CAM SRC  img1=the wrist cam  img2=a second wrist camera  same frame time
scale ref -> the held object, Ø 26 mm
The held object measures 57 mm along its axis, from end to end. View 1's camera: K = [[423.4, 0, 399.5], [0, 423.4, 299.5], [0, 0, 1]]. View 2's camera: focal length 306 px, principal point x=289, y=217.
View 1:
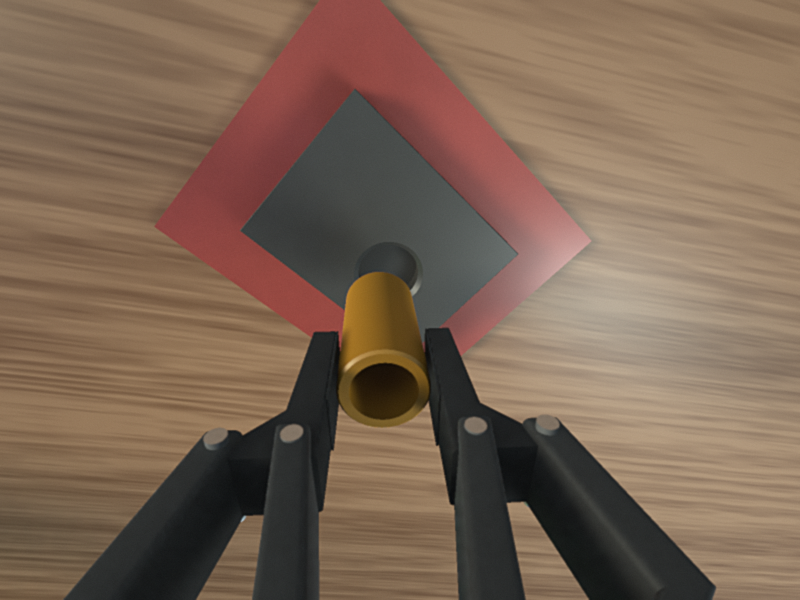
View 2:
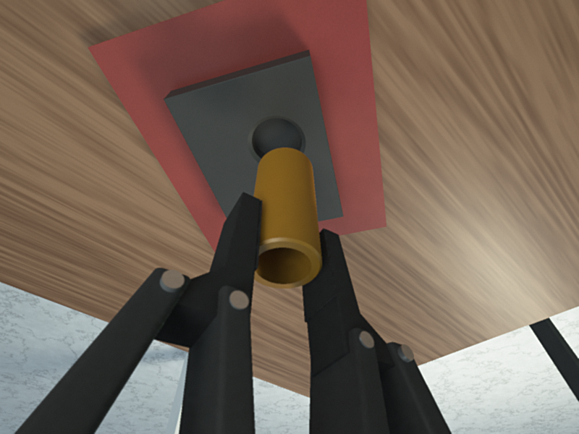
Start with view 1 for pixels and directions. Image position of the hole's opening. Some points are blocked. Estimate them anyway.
x=388, y=274
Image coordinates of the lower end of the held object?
x=379, y=302
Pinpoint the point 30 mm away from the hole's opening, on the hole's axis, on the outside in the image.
x=392, y=305
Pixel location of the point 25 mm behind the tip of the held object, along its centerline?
x=381, y=334
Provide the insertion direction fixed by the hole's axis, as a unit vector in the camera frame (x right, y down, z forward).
[-0.08, -0.44, 0.90]
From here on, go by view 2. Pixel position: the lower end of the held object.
x=285, y=172
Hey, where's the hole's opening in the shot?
x=276, y=144
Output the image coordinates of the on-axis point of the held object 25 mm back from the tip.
x=284, y=206
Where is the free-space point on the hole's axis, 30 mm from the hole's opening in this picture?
x=274, y=174
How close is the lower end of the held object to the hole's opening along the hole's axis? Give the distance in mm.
25 mm
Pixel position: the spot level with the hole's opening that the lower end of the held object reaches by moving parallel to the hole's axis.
x=285, y=146
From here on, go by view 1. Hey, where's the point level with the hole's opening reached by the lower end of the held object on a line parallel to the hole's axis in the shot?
x=377, y=277
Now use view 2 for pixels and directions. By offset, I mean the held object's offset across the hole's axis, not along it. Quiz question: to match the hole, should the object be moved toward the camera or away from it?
Toward it
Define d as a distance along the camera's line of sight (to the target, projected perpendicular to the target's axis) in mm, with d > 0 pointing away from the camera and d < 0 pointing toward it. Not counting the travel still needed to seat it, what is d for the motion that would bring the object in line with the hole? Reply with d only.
-1
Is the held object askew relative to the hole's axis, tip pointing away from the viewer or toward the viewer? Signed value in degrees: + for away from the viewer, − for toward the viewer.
-1.3
